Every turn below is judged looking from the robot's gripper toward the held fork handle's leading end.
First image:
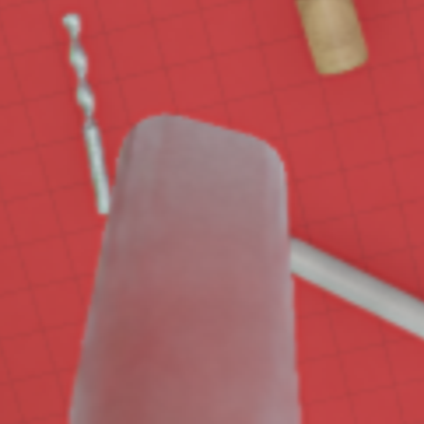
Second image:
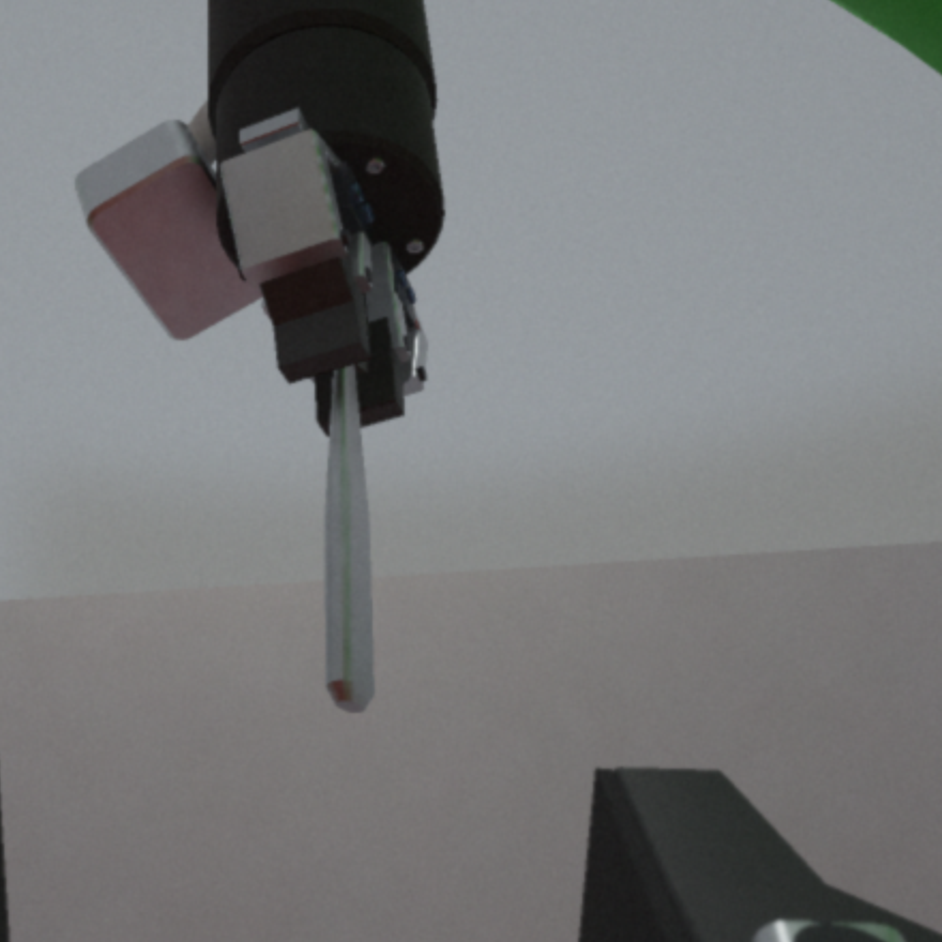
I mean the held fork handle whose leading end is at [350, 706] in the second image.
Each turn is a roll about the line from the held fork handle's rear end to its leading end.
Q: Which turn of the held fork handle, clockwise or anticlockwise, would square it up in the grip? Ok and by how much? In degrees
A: 15 degrees anticlockwise
